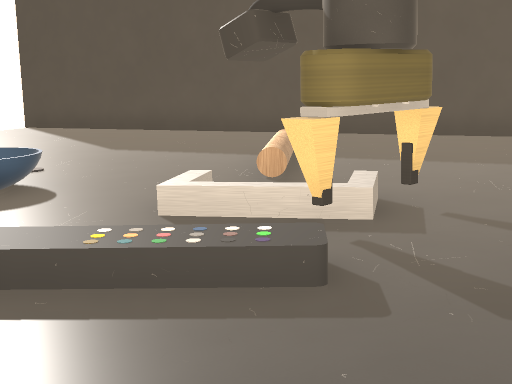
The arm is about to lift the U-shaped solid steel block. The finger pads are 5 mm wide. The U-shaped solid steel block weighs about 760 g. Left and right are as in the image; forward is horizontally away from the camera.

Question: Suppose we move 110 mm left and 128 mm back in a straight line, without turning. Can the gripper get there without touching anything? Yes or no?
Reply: No
